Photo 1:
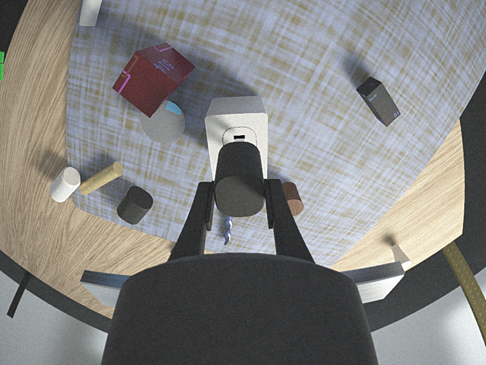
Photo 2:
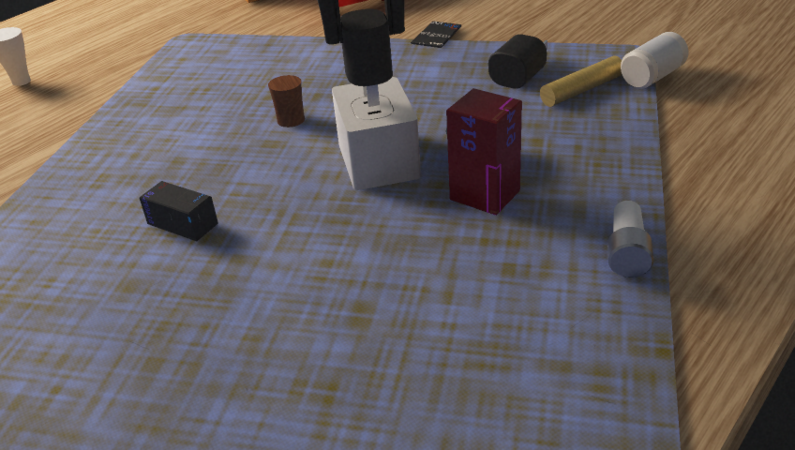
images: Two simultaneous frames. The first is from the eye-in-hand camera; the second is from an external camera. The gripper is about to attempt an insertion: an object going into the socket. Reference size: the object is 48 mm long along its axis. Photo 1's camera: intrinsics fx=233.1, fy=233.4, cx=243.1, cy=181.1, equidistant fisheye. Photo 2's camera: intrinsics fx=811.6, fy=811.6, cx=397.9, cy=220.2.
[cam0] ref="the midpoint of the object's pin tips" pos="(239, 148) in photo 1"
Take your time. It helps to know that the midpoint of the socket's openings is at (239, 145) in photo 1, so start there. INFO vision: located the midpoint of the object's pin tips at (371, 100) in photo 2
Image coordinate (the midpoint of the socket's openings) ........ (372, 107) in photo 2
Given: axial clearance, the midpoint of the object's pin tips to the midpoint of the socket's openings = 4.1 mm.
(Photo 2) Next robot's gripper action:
It's lined up and straight, so push it straight in.
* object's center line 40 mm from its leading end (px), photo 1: (239, 188)
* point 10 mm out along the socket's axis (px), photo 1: (239, 153)
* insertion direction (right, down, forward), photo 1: [-0.01, -0.61, 0.80]
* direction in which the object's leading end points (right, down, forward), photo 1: [-0.01, -0.61, 0.79]
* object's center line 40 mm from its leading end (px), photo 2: (364, 32)
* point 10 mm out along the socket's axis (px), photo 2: (370, 91)
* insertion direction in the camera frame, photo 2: [0.07, 0.80, 0.60]
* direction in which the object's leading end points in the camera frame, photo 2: [0.07, 0.80, 0.59]
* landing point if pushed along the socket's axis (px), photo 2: (372, 107)
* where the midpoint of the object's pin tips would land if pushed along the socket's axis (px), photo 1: (239, 145)
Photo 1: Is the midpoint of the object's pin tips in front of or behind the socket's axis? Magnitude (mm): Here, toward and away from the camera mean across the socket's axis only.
0 mm
